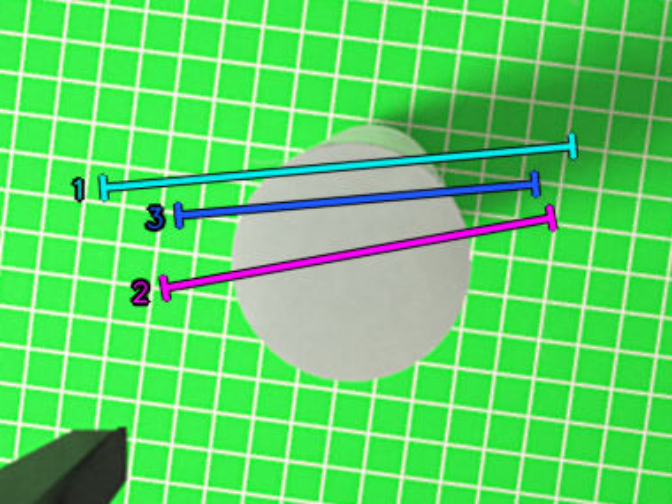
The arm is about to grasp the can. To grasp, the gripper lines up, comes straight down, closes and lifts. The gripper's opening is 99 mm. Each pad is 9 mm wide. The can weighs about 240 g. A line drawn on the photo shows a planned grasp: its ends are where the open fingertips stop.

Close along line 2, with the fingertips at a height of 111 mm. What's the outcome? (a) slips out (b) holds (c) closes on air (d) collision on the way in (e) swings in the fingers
b
